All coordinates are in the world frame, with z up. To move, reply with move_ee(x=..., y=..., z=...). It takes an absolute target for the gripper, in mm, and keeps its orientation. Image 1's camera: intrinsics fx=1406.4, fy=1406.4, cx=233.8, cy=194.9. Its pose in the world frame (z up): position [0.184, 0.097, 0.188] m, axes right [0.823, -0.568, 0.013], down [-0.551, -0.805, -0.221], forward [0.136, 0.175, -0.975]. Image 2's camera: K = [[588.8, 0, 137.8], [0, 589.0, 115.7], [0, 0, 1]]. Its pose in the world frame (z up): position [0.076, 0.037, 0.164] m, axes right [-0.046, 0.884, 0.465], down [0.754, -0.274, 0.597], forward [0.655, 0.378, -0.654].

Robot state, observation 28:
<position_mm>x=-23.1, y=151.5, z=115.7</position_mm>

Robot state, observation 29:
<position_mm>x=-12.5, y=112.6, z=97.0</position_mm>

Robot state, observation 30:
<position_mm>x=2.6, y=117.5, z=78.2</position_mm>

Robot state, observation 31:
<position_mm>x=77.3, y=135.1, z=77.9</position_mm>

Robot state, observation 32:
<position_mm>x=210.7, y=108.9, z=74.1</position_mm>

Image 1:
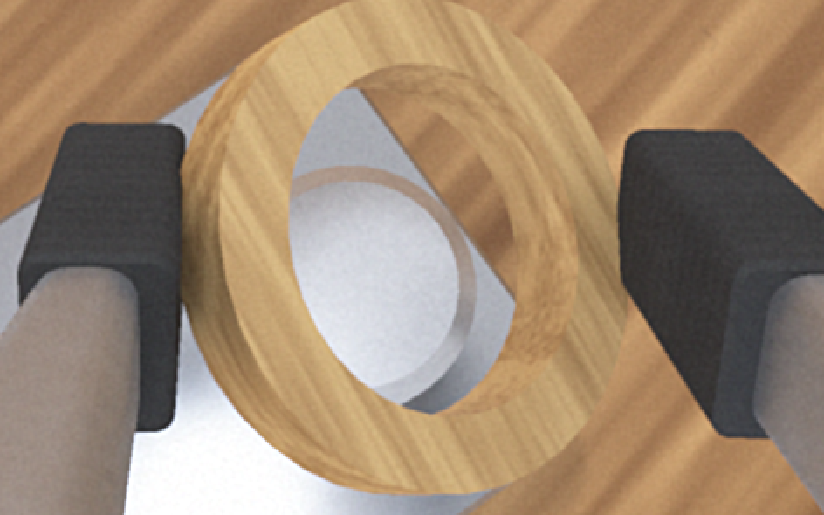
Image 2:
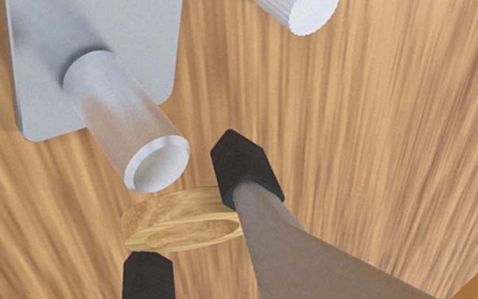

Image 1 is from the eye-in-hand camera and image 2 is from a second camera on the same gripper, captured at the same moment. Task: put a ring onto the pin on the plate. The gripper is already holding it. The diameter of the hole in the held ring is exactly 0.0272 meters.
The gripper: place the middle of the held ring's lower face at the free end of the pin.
move_ee(x=210.0, y=109.5, z=57.7)
